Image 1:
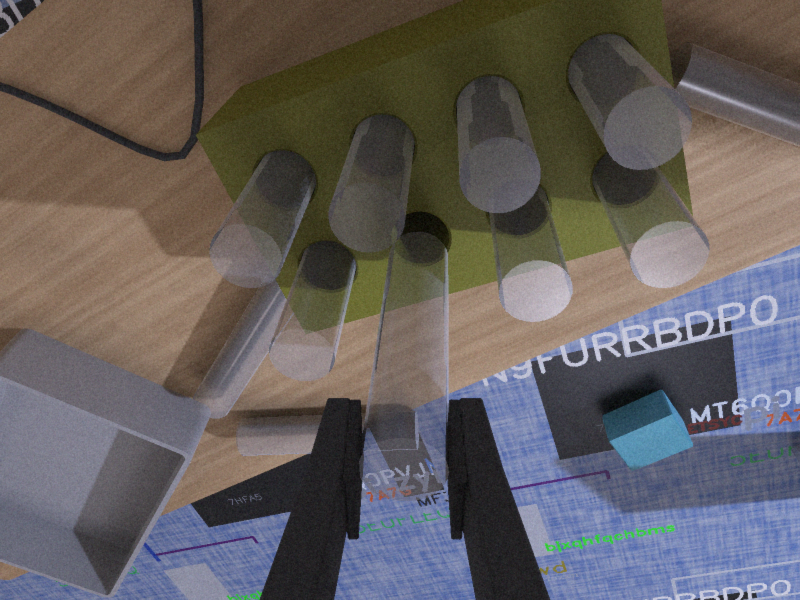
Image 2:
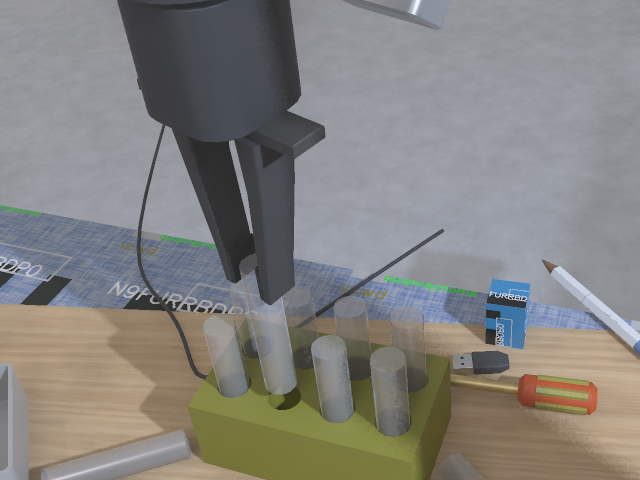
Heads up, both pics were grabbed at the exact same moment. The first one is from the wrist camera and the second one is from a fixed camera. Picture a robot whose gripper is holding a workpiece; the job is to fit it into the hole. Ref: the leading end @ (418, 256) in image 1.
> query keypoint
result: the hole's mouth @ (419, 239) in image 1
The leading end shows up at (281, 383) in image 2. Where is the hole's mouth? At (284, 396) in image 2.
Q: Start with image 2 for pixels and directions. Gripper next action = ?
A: It's lined up and straight, so slide it straight in.
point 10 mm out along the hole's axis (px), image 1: (418, 255)
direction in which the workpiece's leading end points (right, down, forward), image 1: [0.05, -0.56, 0.83]
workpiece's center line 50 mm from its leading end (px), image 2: (267, 313)
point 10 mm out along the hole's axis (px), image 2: (281, 383)
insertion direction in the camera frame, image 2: [0.11, 0.80, 0.60]
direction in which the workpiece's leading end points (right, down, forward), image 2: [0.11, 0.79, 0.60]
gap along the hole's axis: 10.1 mm
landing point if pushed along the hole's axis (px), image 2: (284, 396)
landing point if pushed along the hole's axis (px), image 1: (419, 240)
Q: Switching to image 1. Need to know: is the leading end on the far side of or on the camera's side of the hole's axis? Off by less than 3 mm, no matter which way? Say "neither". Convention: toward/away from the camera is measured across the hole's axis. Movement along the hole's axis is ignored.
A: neither
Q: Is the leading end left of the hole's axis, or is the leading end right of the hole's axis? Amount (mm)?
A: 0.0 mm
